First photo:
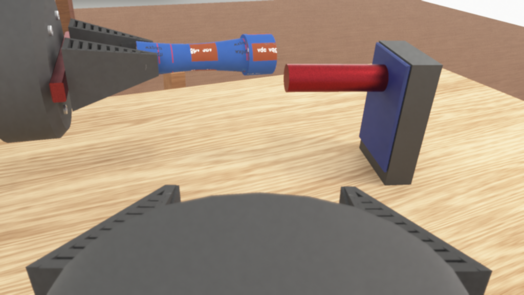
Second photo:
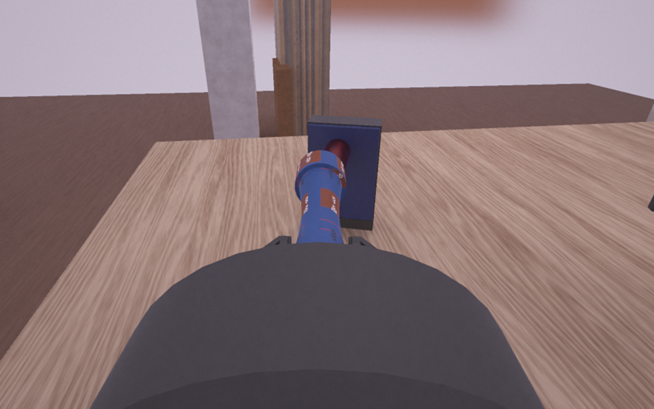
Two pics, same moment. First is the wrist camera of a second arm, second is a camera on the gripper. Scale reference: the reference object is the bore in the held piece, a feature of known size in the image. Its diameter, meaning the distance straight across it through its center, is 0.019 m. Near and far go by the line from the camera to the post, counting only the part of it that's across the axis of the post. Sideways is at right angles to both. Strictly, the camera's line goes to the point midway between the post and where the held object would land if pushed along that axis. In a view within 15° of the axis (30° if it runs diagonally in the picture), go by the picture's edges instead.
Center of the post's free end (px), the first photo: (286,78)
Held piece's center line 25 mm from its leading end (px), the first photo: (232,55)
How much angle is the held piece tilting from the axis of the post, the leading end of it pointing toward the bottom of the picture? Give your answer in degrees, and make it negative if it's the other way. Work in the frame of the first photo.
-3.0
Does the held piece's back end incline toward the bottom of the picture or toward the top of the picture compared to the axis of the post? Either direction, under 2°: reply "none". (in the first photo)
Down
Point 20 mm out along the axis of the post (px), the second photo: (316,207)
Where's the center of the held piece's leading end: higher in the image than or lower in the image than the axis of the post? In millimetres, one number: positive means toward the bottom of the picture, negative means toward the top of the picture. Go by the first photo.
-15.3
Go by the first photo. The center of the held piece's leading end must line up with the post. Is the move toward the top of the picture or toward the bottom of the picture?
Down
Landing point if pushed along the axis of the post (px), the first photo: (288,54)
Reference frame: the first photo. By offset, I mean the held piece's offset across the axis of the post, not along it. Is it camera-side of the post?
Yes.
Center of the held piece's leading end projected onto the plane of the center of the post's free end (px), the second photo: (324,164)
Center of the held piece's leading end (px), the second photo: (320,172)
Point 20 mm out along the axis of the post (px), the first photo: (256,78)
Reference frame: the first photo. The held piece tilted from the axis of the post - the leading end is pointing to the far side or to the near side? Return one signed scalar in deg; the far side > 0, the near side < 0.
9.3
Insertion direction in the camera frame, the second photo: [0.17, -0.47, 0.87]
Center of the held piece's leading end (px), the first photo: (270,53)
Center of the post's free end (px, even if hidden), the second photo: (322,190)
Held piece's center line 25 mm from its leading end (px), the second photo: (320,194)
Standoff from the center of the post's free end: 11.6 mm
